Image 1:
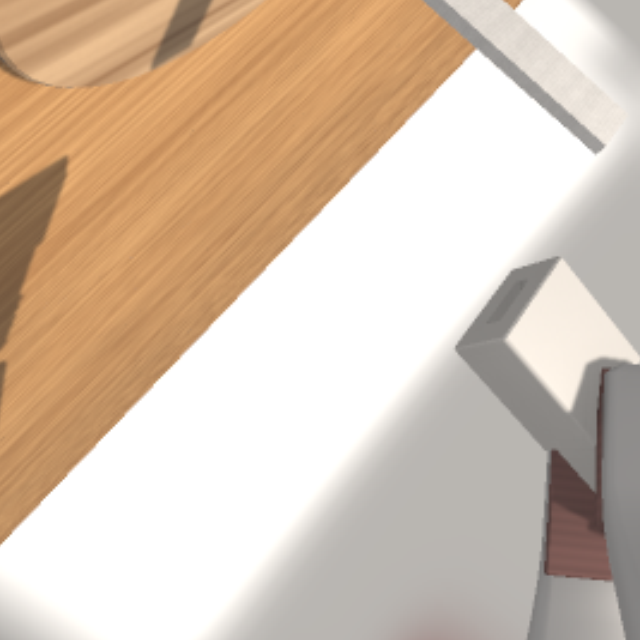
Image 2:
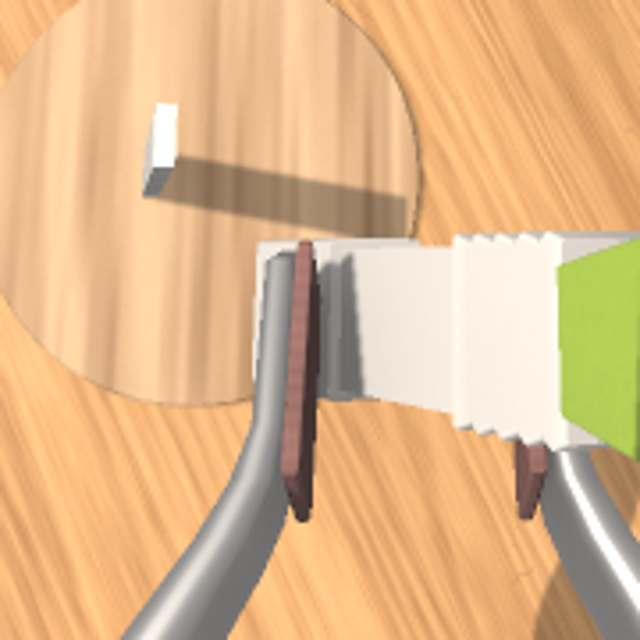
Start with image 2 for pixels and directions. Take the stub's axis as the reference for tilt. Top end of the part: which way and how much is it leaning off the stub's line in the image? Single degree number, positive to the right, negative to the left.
16°
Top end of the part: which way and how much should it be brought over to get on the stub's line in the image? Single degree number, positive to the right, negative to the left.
-16°
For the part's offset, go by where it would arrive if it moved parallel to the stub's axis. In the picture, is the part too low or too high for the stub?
It's too low in the picture.
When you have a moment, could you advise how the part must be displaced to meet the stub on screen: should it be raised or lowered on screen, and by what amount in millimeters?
Raised, 22.0 mm
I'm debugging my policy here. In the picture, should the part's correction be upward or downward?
Upward
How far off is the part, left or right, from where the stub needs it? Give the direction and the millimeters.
17.4 mm right
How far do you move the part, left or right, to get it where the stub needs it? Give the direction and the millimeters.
17.4 mm left
